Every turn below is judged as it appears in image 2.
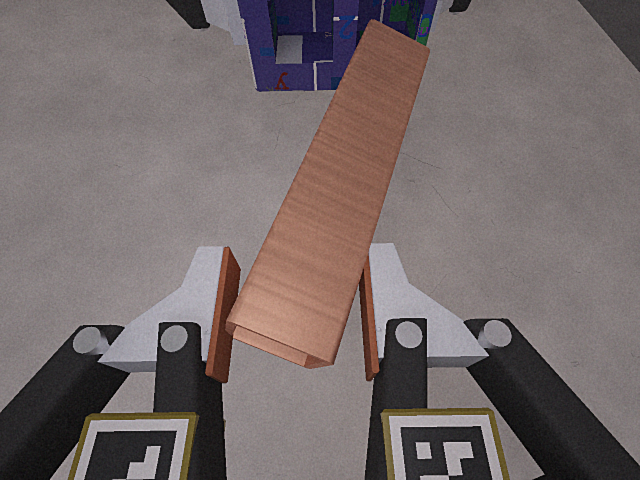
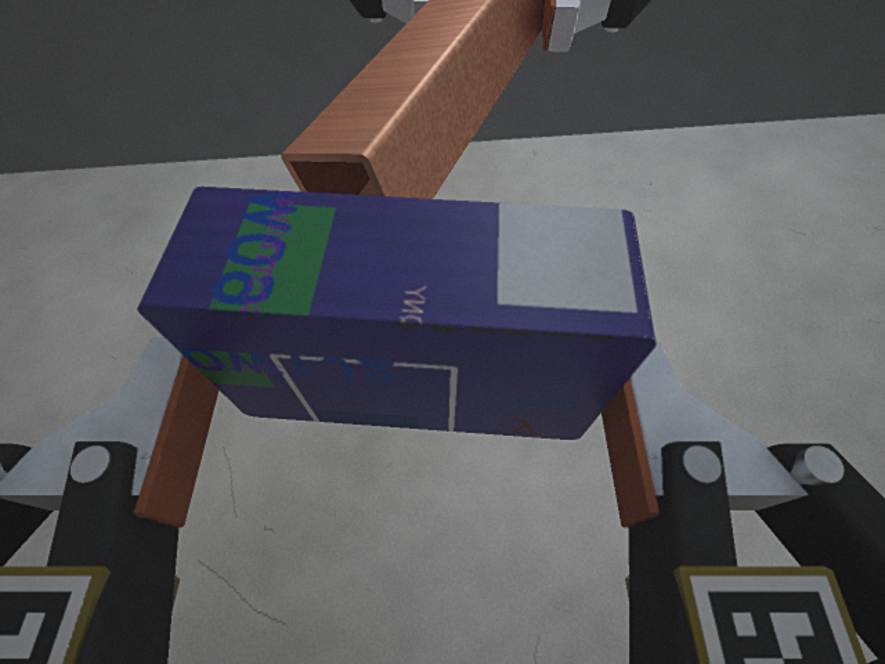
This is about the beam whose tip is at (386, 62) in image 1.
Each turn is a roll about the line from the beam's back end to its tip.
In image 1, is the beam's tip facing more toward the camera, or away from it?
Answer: Away

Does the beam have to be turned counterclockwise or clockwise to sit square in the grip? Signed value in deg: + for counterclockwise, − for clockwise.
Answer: -17.0
